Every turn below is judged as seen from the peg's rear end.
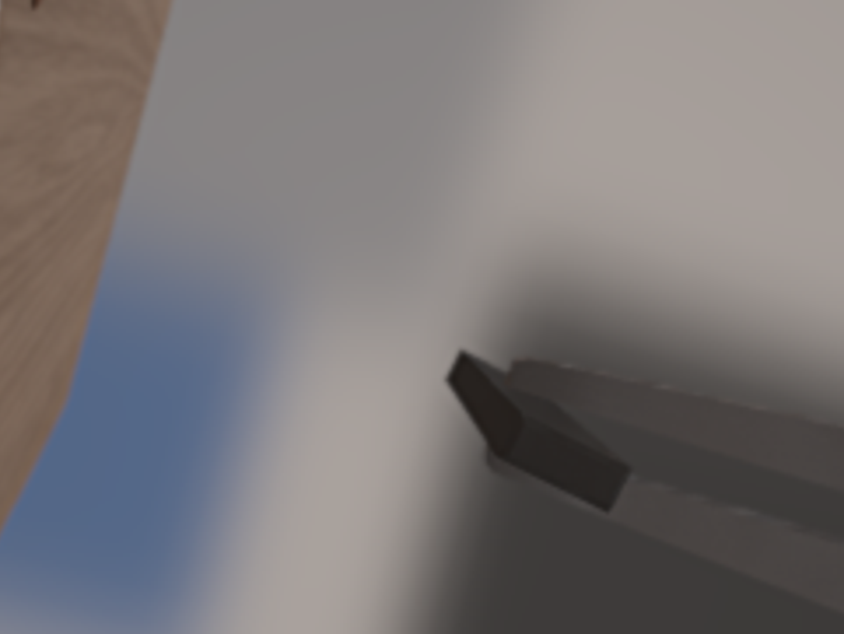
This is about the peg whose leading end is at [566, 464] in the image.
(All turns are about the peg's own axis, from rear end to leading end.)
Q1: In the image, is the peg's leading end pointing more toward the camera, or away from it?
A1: Toward

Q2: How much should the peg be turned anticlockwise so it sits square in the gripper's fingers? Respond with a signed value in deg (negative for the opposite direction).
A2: -10

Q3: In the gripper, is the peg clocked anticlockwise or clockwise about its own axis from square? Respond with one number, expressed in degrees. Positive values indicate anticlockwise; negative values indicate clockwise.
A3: 10
